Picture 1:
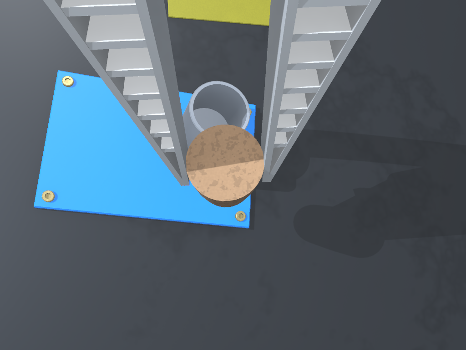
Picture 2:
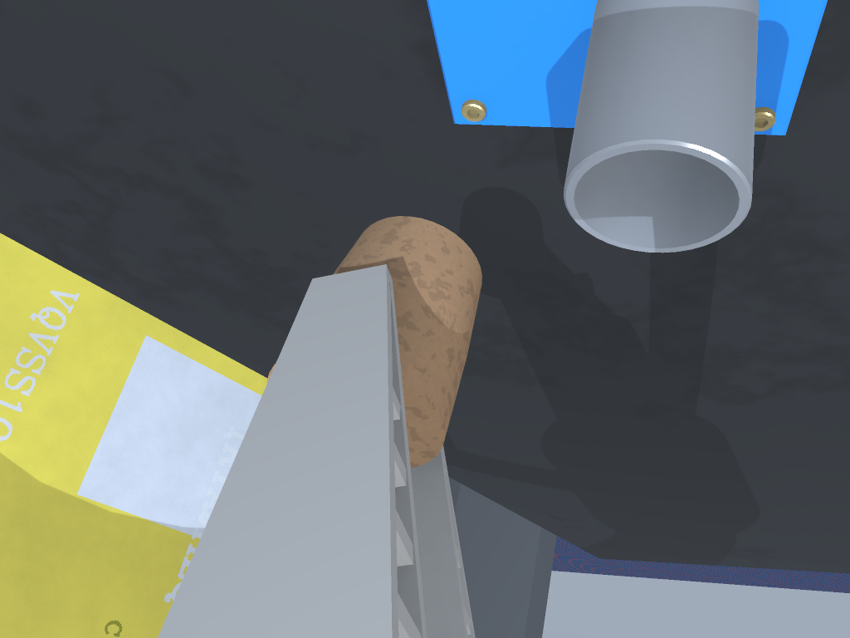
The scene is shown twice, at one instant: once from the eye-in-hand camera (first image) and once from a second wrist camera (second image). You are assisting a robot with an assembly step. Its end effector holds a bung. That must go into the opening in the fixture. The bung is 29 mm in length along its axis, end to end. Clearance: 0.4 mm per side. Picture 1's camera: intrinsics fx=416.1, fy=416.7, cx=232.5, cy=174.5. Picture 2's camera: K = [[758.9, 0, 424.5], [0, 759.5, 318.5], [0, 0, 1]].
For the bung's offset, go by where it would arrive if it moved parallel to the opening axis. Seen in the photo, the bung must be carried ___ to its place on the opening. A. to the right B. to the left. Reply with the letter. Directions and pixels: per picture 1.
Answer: A
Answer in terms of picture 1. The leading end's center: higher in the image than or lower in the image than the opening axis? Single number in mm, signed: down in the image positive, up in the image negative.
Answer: 33.7
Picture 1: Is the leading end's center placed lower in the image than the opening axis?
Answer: Yes
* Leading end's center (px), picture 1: (225, 180)
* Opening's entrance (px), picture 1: (220, 110)
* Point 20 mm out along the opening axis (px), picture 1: (233, 91)
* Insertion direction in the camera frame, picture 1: [-0.27, 0.21, 0.94]
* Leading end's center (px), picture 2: (418, 268)
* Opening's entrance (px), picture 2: (653, 203)
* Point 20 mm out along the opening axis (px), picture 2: (641, 319)
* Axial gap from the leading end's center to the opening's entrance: 14.5 mm
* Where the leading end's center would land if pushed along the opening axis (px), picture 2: (438, 193)
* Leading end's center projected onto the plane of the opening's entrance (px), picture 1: (216, 187)
